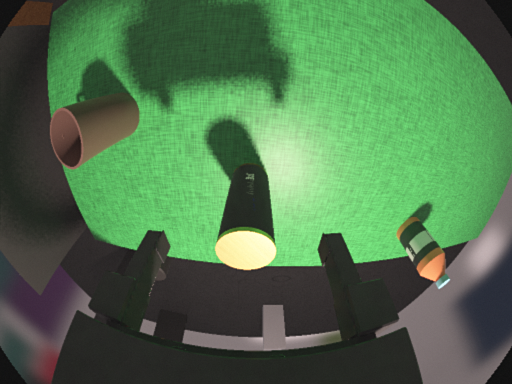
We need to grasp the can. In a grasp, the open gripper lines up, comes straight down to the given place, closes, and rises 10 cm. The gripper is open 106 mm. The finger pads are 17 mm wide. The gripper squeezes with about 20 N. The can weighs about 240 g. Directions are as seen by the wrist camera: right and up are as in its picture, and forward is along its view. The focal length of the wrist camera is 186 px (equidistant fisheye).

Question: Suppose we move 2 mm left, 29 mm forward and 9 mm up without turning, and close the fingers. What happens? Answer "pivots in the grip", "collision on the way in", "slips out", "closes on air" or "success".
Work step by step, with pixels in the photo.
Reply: Open fingertips: (180, 220) and (306, 221)
Their height above the table: 126 mm
Way in: clear.
The fingers overlap it by 8 mm from their tips.
They meet a corner or a slope.
That's too steep for friction to hold.
Answer: slips out
